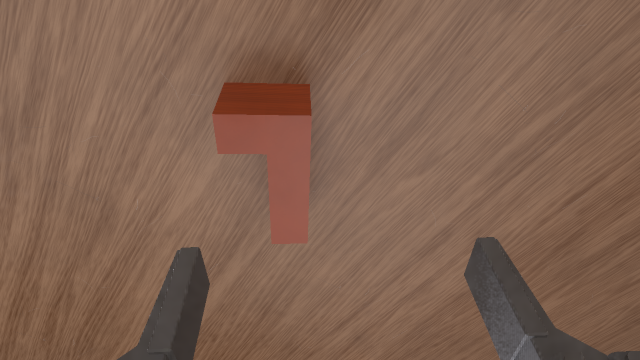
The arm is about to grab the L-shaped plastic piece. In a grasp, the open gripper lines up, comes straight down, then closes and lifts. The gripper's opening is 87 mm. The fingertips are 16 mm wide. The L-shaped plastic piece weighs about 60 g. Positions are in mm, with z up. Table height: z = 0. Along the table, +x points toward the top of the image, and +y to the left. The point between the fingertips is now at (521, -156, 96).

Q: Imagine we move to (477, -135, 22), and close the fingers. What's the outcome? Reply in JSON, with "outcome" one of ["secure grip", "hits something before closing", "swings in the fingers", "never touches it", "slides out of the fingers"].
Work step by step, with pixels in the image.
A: Open fingertips: (208, 215) and (366, 210)
Their height above the table: 22 mm
Way in: clear.
The fingers overlap it by 11 mm from their tips.
Width at the pads: 20 mm
Once gripped, the pads press on it head-on.
Weight: about 60 g
Center of mass: (280, 157), 33 mm horizontally from the middle of where it's gripped
The pads can hold that.
Answer: {"outcome": "secure grip"}

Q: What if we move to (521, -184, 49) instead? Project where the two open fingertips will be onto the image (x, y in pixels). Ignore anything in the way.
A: (293, 176) and (493, 171)

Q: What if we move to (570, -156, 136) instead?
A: (103, 264) and (620, 246)

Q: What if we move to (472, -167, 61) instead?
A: (261, 276) and (442, 269)

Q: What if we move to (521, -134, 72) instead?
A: (159, 217) and (391, 210)
